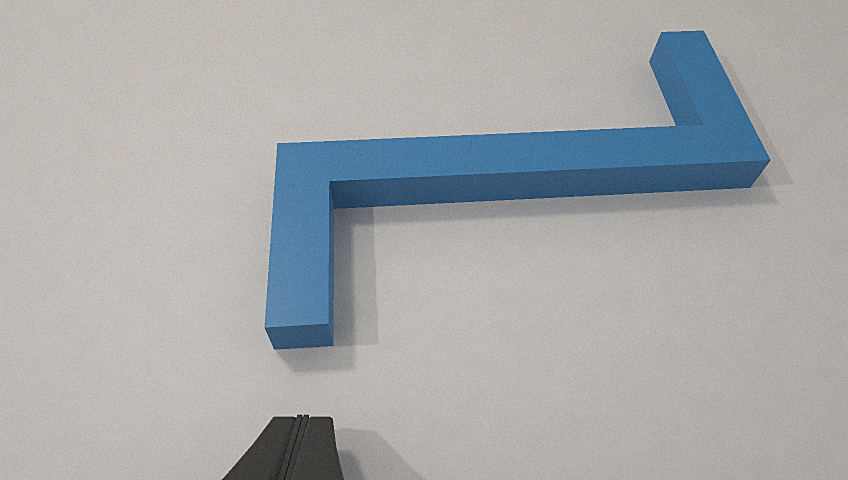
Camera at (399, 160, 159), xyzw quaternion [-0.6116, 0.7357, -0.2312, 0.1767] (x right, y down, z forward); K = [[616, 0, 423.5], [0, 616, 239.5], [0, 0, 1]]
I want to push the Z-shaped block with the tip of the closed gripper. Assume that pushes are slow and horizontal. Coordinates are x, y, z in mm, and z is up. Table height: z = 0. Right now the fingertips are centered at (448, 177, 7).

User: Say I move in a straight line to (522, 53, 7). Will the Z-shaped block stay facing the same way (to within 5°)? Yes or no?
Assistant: No
